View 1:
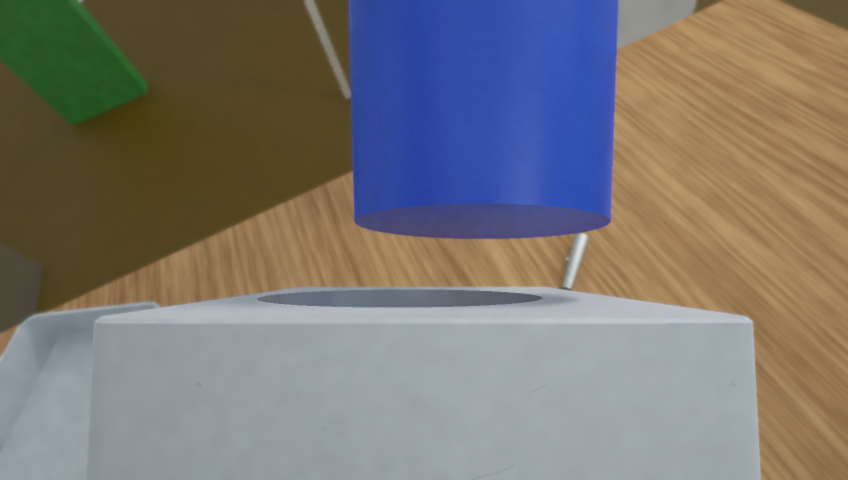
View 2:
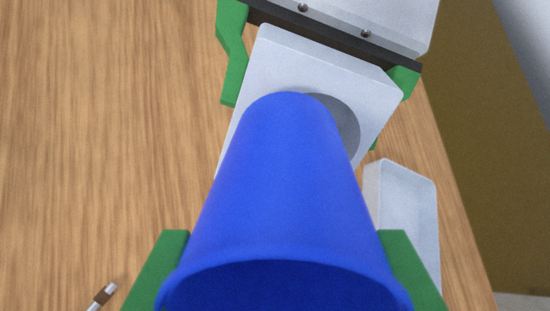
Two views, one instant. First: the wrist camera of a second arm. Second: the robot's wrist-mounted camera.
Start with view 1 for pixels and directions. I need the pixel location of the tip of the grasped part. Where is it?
(477, 226)
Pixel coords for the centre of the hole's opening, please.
(402, 295)
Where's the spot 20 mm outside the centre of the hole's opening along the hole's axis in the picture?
(402, 187)
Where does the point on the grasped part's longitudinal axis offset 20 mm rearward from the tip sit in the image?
(478, 114)
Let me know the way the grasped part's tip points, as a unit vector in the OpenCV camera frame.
[-0.02, 0.99, -0.10]
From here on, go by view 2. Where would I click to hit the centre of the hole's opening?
(307, 141)
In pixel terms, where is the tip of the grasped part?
(286, 137)
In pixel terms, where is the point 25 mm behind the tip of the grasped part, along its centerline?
(285, 175)
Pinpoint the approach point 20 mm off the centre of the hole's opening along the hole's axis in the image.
(311, 166)
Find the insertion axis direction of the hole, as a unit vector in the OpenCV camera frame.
[0.02, -0.57, 0.82]
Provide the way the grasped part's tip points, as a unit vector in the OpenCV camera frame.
[0.04, -0.59, 0.80]
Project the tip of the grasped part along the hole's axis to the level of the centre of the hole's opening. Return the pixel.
(286, 123)
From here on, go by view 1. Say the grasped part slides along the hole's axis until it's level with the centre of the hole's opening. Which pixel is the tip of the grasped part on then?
(478, 297)
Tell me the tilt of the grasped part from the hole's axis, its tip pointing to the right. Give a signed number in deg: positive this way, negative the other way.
-1
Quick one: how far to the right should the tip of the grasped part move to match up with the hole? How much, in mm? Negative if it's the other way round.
-14
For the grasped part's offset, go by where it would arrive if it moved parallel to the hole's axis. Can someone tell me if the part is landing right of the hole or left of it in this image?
It's landing right of it.
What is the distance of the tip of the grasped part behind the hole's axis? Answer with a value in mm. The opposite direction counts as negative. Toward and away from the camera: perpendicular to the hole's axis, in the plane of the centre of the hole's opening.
-5
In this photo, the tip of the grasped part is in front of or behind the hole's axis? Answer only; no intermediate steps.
In front
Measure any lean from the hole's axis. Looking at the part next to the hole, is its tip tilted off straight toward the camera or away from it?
Its tip is tilted off toward the camera.
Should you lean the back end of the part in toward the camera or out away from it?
toward
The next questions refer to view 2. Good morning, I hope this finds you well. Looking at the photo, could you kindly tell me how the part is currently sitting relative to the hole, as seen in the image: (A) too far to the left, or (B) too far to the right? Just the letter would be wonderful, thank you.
A
